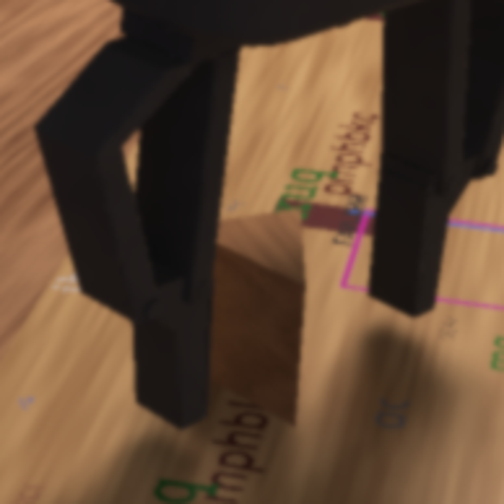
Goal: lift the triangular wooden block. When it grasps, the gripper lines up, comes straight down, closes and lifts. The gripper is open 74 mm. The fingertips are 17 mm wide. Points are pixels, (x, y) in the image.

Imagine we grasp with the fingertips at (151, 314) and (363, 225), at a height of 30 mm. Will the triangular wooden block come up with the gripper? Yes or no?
Yes
